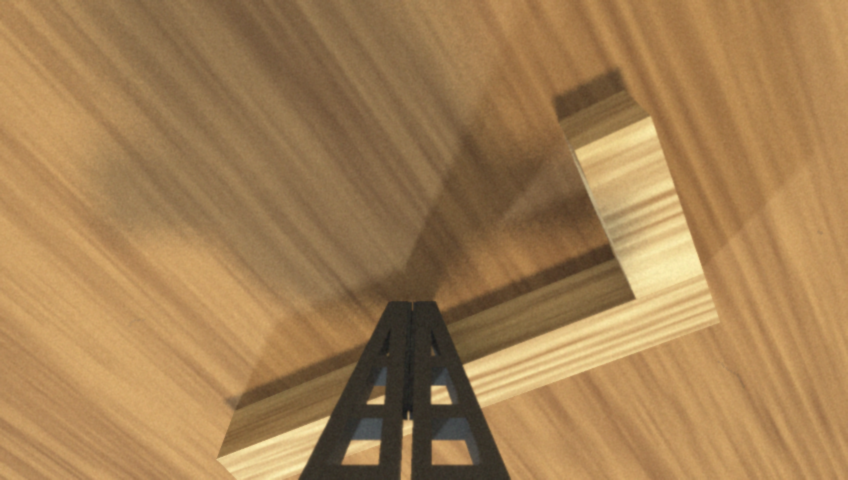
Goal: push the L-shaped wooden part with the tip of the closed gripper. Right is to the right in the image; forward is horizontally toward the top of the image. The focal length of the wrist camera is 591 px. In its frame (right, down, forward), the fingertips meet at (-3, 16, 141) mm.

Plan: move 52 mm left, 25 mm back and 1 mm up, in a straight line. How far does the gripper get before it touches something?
All the way

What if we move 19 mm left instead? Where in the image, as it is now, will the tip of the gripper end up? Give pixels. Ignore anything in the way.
(333, 308)

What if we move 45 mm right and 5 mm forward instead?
(606, 290)
